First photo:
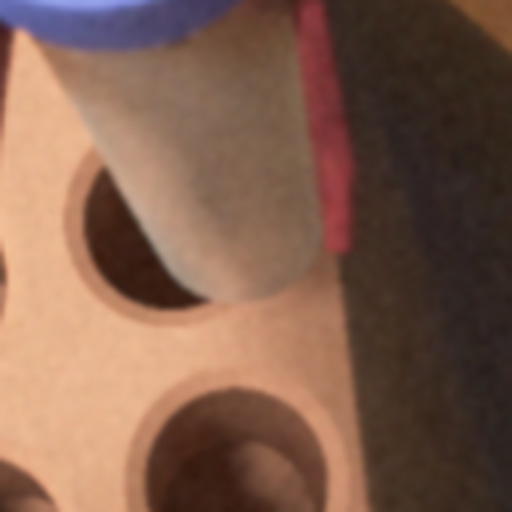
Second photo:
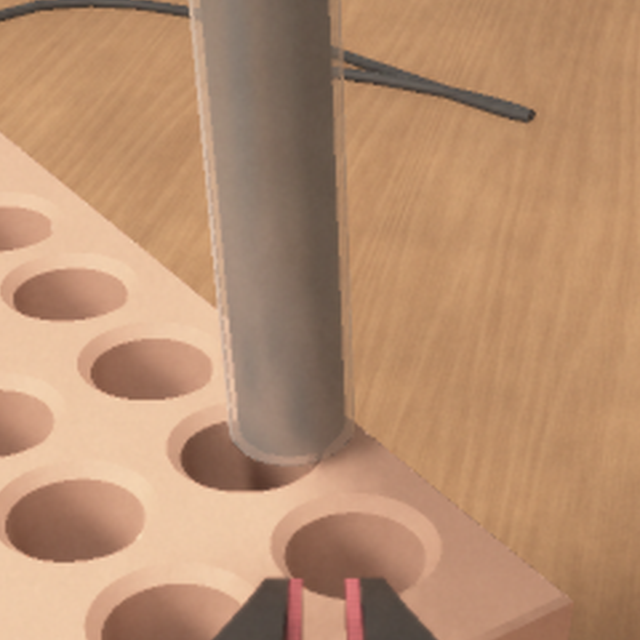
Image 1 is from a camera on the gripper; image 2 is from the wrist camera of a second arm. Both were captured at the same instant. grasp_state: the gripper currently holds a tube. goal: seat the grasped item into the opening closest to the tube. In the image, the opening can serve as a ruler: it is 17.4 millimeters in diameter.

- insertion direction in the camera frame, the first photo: [0.02, 0.37, 0.93]
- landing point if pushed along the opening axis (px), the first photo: (239, 218)
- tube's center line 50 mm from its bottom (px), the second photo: (270, 80)
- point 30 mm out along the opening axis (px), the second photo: (241, 242)
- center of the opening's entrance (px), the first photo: (171, 217)
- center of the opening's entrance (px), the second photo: (245, 445)
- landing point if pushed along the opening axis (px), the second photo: (292, 436)
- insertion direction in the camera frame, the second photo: [-0.02, 0.81, 0.59]
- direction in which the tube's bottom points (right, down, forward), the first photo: [0.08, 0.35, 0.93]
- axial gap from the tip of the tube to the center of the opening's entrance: 0.6 mm

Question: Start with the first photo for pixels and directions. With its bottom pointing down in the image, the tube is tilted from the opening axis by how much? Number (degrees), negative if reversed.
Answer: -1

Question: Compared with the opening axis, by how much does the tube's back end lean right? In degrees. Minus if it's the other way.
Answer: -3

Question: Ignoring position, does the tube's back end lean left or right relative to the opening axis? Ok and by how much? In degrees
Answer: left, 3 deg
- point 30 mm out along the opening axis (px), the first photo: (161, 151)
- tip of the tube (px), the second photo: (292, 432)
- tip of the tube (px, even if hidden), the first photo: (239, 216)

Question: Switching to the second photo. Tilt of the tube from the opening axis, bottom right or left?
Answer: right

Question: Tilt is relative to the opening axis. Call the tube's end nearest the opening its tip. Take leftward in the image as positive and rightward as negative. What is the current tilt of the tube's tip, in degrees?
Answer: -3°
